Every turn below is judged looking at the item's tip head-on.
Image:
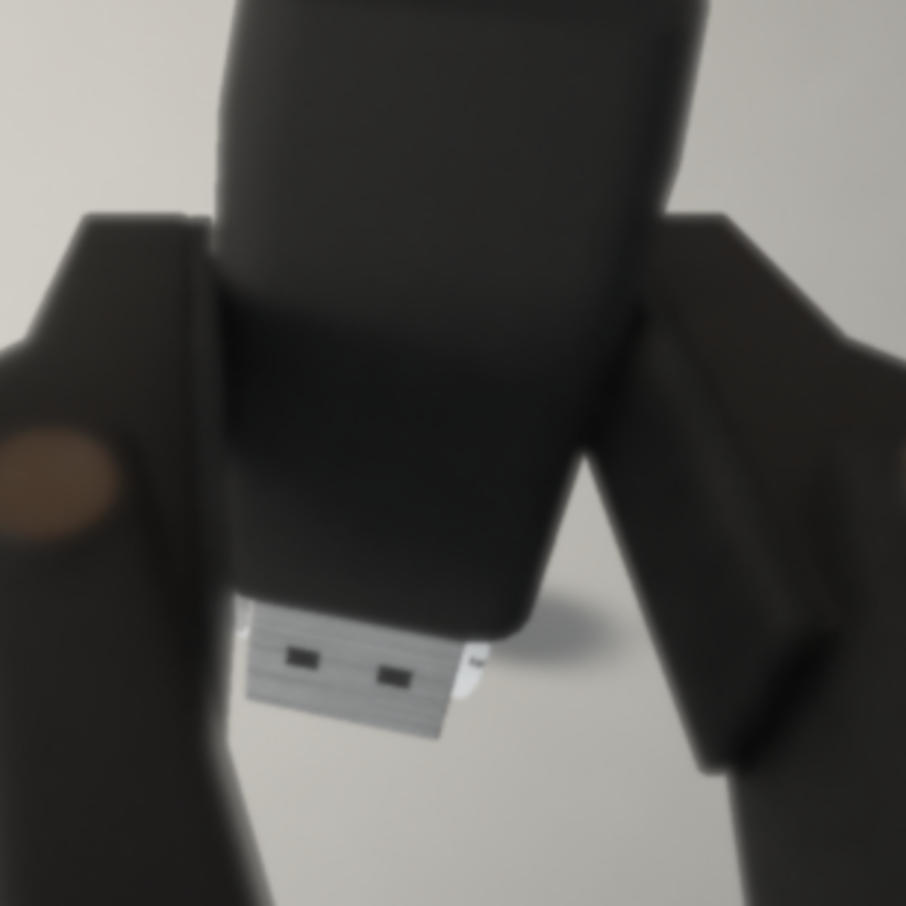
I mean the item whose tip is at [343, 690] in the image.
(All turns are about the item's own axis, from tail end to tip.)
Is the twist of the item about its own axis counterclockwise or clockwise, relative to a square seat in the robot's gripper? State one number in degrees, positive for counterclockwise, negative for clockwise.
14
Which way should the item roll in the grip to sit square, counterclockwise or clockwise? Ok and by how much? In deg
14° clockwise
